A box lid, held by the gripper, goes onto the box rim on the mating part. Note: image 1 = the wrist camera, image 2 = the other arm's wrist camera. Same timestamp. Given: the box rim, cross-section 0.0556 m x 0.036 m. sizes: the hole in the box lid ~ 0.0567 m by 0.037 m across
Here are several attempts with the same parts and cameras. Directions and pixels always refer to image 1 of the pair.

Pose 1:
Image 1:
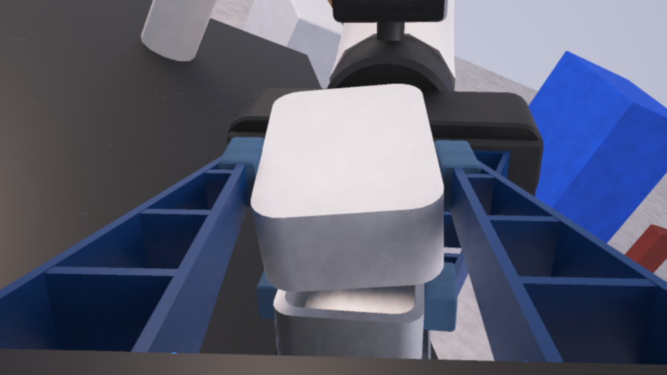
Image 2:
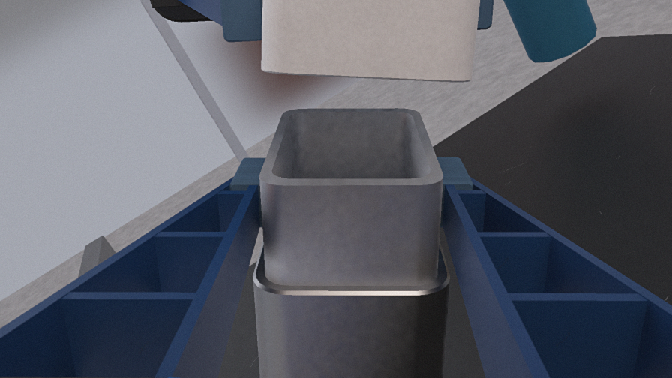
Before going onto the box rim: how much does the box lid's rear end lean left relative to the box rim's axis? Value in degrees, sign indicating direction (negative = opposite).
4
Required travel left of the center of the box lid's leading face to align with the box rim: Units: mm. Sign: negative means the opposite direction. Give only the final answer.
-1.0
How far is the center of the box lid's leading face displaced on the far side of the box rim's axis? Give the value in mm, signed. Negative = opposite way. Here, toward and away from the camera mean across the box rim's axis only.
-3.3
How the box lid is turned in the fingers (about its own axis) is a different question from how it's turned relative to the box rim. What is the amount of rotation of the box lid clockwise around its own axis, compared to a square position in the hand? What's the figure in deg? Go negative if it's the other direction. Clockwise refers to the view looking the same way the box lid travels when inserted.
-1
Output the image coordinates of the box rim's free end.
(357, 255)
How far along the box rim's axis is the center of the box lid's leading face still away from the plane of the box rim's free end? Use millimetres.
15.9 mm

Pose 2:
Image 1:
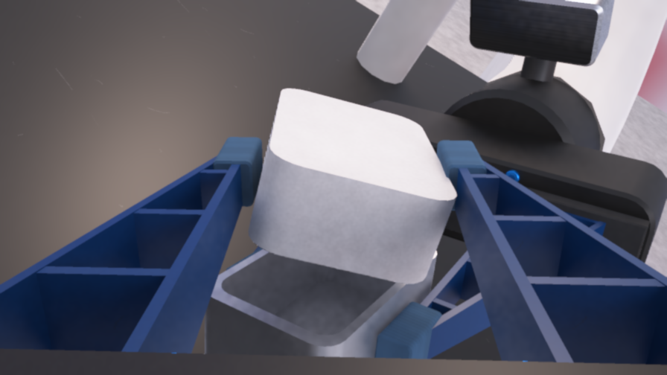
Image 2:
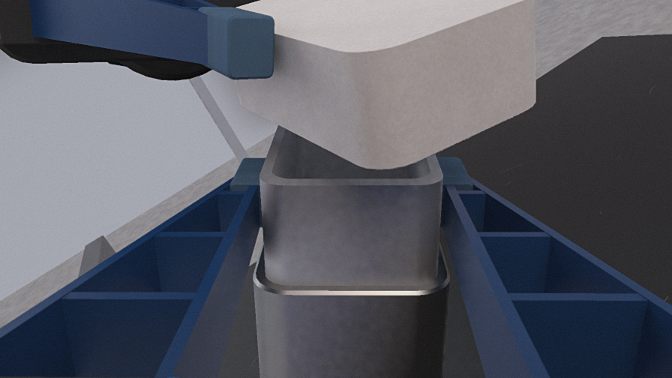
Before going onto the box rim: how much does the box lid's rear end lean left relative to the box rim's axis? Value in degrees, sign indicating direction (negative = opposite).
-11
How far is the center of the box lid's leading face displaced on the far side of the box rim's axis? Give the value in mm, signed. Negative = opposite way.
9.3
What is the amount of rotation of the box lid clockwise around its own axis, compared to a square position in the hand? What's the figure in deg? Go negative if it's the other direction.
-3
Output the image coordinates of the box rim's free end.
(330, 267)
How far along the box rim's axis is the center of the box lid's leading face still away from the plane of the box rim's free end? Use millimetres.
11.2 mm

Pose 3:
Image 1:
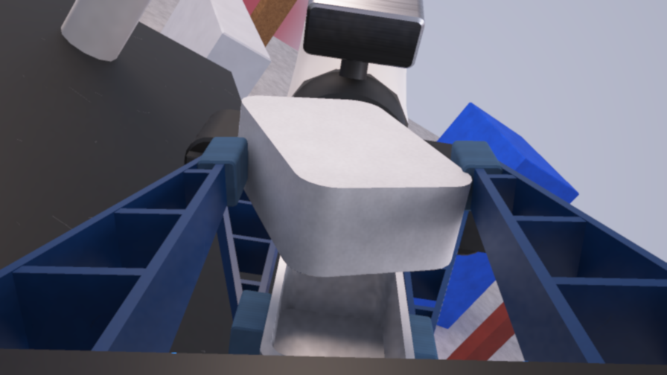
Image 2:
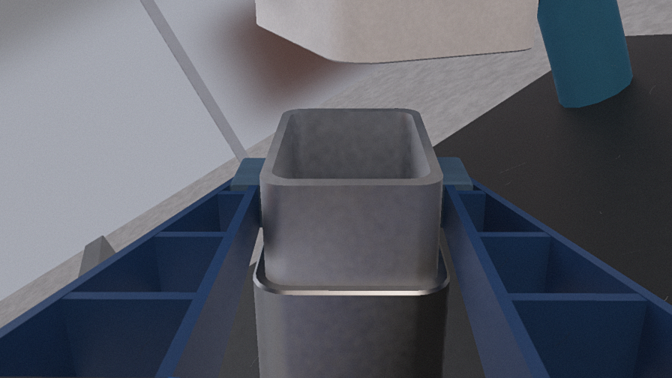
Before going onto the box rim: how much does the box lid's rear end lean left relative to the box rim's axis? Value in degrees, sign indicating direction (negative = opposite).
0
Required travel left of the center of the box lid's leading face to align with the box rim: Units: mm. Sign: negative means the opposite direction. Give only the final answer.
-6.0
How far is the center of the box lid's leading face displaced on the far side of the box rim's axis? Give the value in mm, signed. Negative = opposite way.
3.1
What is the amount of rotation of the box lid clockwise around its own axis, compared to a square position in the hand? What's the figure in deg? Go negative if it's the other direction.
-23
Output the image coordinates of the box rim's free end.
(340, 302)
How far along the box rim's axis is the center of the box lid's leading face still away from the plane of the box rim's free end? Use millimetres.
24.3 mm

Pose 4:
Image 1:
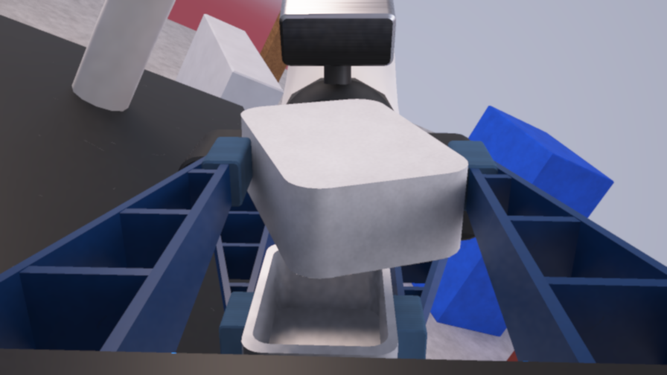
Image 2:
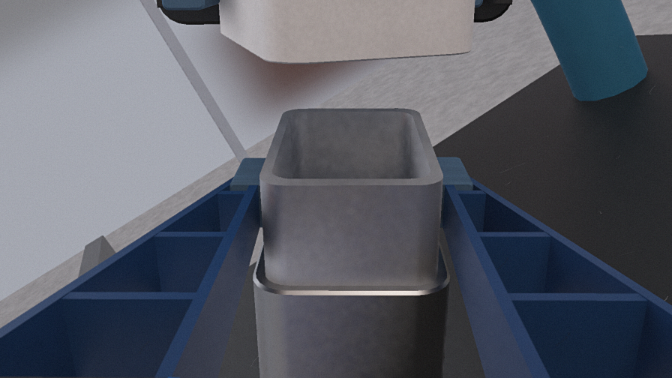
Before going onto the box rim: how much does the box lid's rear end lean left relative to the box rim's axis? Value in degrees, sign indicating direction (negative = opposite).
0
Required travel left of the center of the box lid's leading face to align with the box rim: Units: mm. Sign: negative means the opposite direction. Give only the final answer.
4.3
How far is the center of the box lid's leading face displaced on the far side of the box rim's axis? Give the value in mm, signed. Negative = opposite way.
0.3
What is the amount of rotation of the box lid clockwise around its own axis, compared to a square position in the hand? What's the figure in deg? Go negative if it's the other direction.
-20
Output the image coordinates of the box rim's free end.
(324, 290)
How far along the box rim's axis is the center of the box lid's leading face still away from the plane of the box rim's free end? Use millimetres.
22.5 mm

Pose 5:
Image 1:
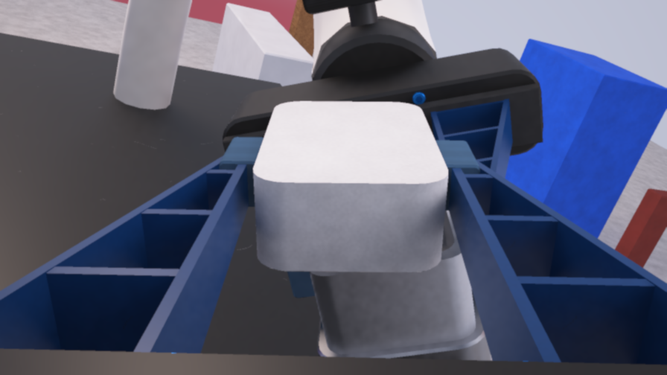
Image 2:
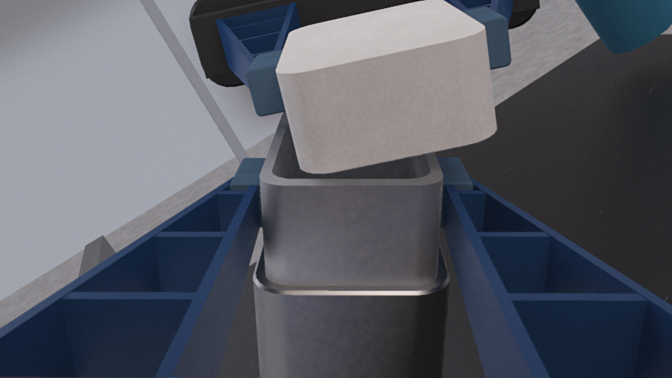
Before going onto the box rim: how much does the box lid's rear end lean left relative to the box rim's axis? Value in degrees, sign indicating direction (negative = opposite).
-11
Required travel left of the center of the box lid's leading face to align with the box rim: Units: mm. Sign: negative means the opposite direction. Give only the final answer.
-8.8
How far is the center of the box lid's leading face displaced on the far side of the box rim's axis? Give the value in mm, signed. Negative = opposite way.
-4.4
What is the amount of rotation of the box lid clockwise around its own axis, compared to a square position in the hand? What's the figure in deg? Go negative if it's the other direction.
-1
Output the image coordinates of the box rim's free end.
(383, 211)
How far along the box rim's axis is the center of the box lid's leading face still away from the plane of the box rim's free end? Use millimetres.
4.2 mm

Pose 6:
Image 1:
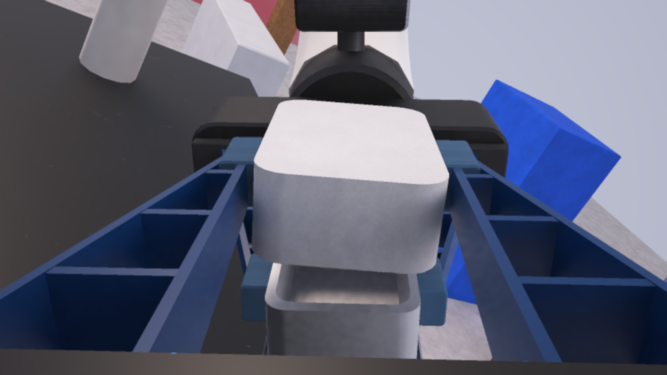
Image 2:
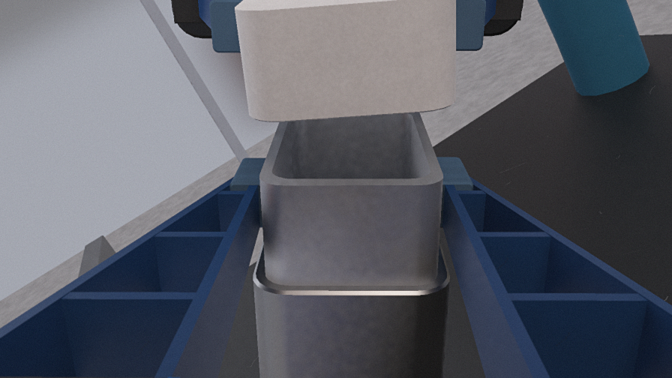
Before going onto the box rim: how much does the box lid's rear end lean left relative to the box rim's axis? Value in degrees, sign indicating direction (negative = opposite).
-4
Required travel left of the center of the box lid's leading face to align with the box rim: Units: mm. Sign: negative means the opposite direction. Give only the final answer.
0.0
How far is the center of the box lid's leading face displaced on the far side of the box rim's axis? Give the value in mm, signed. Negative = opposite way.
-3.6
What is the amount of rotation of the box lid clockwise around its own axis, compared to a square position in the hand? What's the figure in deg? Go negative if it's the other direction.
0
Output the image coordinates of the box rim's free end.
(344, 251)
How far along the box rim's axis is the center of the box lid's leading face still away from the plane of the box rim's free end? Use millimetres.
13.4 mm
